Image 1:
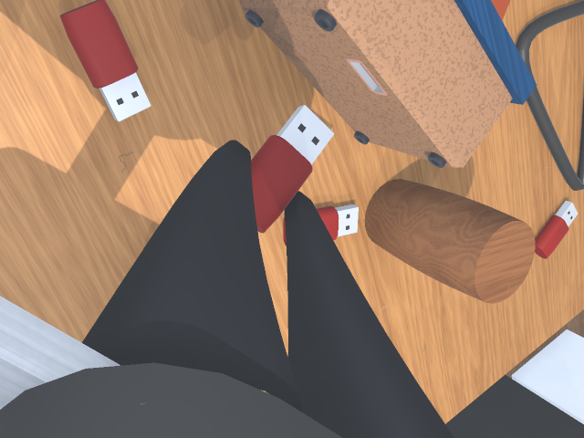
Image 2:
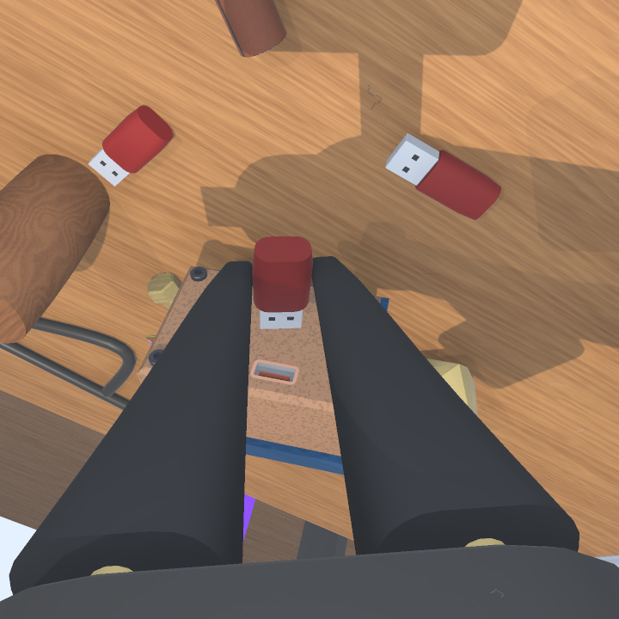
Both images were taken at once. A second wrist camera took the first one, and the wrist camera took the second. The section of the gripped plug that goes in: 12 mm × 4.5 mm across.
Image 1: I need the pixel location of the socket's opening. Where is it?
(367, 77)
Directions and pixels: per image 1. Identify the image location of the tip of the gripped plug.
(316, 120)
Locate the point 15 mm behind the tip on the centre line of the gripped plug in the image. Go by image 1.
(285, 160)
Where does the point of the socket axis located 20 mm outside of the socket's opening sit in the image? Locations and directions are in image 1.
(324, 135)
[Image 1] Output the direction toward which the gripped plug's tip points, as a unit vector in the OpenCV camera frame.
[0.57, -0.79, 0.23]
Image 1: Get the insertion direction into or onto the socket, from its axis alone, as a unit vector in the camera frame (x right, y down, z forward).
[0.59, -0.80, 0.08]
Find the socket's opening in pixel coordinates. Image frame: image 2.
(274, 372)
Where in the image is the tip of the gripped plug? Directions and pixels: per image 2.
(280, 322)
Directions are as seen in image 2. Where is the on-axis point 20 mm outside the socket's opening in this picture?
(271, 331)
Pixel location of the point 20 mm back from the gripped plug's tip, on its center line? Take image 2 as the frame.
(281, 283)
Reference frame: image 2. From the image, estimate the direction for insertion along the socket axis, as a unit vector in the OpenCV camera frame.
[0.00, 0.65, 0.76]
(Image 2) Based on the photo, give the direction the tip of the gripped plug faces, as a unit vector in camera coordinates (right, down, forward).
[-0.06, 0.53, 0.84]
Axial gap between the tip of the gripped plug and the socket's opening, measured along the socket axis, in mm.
16.7 mm
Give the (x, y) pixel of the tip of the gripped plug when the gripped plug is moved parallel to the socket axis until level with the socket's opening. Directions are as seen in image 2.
(282, 355)
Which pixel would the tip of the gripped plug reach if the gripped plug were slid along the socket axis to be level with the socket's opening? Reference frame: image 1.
(351, 73)
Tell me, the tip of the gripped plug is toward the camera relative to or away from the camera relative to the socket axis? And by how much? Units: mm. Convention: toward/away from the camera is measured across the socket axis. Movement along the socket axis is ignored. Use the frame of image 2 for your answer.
6.0 mm away
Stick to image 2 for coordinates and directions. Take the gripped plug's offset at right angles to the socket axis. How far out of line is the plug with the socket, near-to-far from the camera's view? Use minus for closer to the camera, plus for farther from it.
+6.0 mm
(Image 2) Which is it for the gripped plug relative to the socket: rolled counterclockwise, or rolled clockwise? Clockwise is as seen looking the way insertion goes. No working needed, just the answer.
Counterclockwise
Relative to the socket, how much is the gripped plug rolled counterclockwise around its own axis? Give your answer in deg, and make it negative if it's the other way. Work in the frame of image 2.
17
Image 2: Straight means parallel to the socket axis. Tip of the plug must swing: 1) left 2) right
2
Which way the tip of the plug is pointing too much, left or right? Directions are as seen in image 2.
It points too much to the left.
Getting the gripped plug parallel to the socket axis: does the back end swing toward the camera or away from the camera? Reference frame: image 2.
Away
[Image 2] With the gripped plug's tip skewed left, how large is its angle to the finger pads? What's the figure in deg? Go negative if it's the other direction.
3
